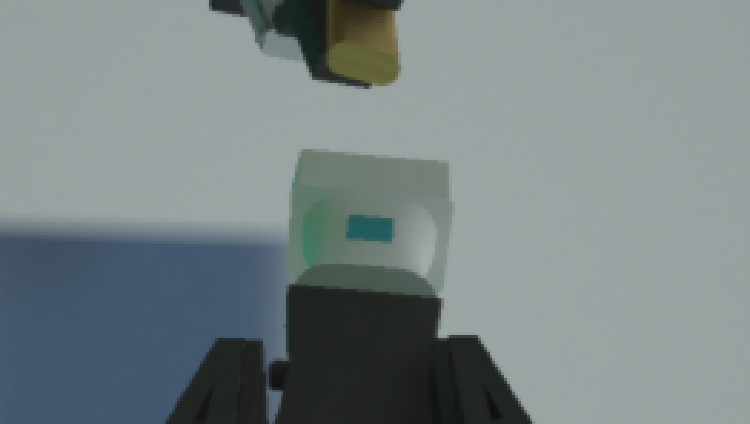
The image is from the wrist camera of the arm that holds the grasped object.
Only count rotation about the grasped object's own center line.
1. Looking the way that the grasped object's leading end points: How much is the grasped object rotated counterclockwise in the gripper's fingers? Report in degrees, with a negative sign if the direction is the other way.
-5
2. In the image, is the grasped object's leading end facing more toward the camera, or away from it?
away
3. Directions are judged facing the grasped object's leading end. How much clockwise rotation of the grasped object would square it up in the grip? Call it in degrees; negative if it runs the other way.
5
